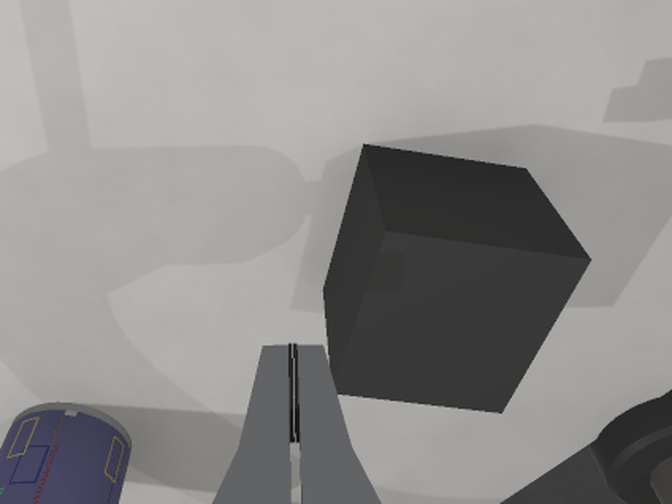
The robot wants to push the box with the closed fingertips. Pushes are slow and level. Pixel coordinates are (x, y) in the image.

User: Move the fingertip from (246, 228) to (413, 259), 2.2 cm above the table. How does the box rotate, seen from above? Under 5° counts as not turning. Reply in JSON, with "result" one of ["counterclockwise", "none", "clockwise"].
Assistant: {"result": "none"}

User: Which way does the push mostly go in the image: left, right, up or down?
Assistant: right
